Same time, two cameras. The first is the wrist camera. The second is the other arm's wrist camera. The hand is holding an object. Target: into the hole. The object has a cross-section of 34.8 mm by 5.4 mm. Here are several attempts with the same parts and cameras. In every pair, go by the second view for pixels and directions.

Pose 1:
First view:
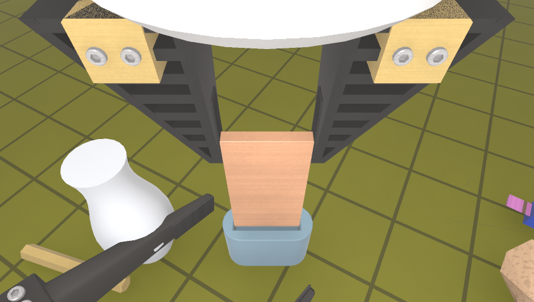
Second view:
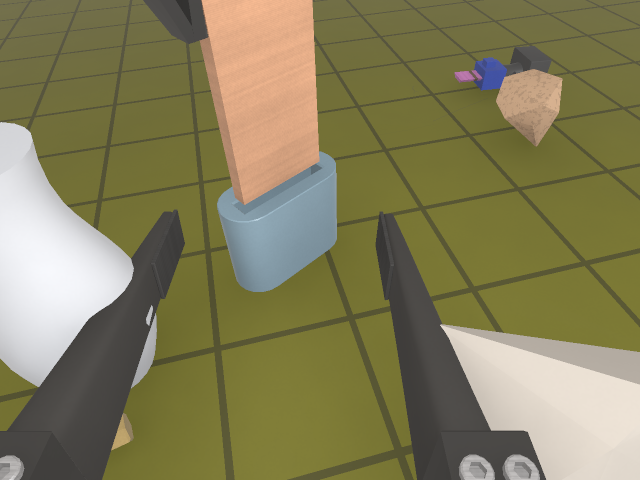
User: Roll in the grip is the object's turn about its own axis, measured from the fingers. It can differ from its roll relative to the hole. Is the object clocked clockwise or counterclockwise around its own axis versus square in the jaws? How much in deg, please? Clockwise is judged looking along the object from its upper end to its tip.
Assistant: 0.0 degrees
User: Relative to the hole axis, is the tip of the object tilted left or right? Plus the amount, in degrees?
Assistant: 0.0 degrees
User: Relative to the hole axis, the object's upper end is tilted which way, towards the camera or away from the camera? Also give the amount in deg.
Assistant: 0.0 degrees
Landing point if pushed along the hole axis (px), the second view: (279, 184)

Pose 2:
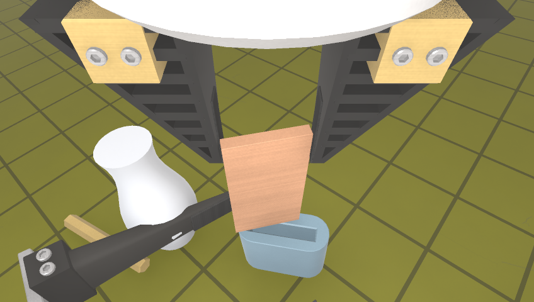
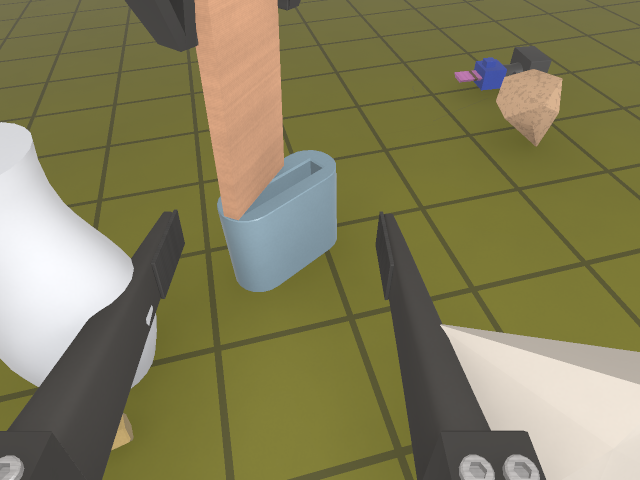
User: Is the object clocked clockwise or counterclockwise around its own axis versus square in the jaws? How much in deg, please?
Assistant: Counterclockwise, 12.9 degrees
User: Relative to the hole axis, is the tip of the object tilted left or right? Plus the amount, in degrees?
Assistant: Left, 3.6 degrees
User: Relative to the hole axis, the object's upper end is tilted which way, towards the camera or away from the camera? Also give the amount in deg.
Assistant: Away, 1.3 degrees
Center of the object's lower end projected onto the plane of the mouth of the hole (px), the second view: (256, 191)

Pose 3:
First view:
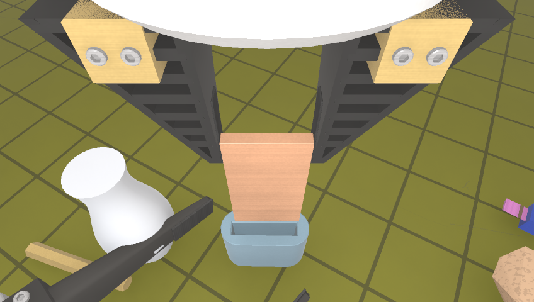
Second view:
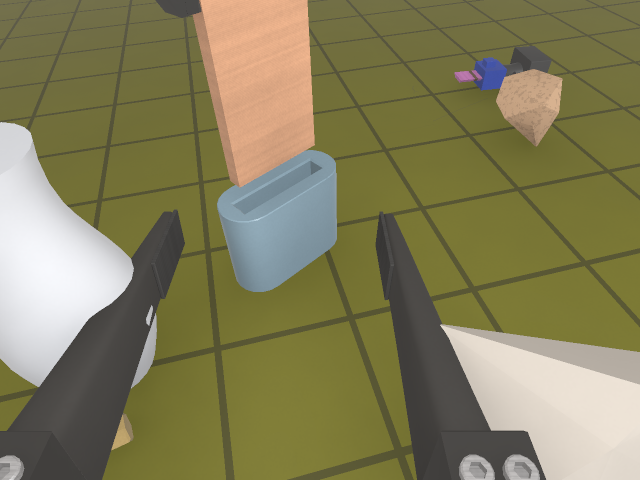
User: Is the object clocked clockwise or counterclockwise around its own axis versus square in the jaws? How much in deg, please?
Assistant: 0.0 degrees
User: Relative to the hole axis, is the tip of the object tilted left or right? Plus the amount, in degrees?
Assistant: 0.0 degrees
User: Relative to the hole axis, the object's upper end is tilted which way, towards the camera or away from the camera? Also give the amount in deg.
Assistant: 0.0 degrees
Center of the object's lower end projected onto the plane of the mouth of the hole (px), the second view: (276, 178)

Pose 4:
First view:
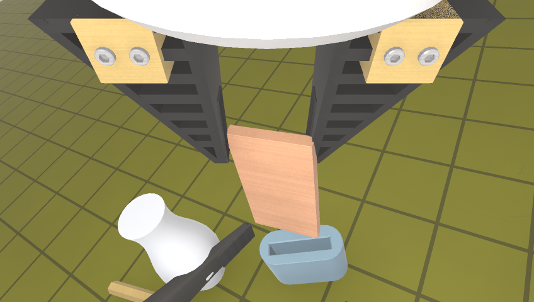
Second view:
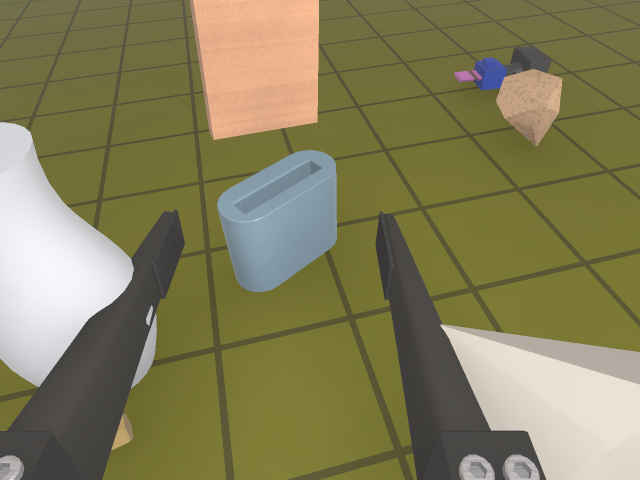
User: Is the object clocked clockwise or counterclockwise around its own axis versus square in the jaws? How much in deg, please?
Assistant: Clockwise, 20.0 degrees
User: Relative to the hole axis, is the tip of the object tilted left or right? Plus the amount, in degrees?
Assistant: Left, 3.9 degrees
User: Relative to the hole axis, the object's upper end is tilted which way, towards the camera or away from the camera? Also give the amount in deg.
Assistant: Away, 6.1 degrees
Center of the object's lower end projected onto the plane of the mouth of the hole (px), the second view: (273, 184)
